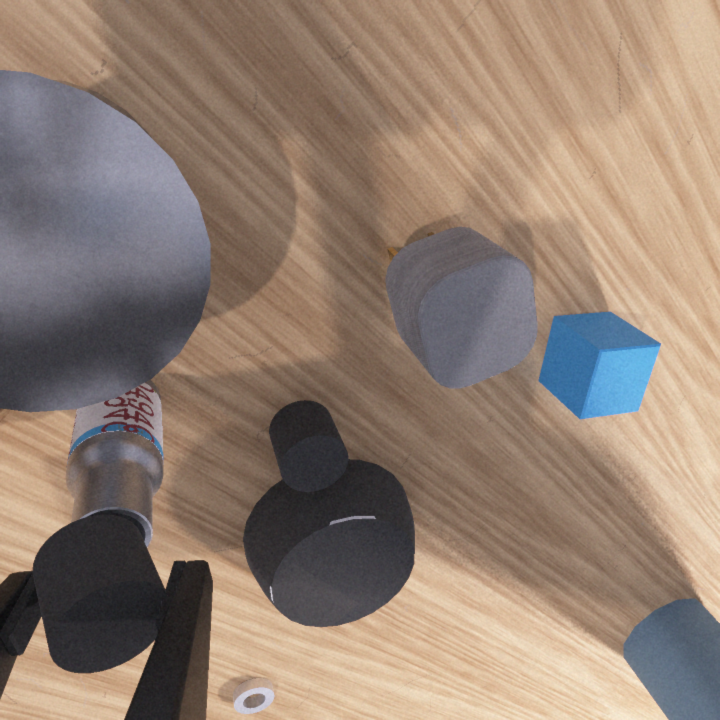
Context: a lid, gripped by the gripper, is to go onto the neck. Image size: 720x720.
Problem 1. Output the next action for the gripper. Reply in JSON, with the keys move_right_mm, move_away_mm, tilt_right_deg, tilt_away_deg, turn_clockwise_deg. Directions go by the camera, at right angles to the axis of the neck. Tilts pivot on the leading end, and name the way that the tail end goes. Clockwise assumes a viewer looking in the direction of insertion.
{"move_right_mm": 3.9, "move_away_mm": -1.1, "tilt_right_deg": -15, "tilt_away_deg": 4, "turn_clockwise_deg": 0}
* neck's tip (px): [111, 538]
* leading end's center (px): [89, 556]
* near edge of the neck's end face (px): [114, 508]
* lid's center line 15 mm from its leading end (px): [106, 609]
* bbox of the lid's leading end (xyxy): [32, 514, 141, 597]
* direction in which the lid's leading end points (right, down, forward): [-0.54, -0.42, 0.73]
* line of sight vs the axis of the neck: 44°
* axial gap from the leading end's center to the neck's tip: 3.8 mm
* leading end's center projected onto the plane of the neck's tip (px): [91, 542]
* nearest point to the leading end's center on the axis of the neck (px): [110, 551]
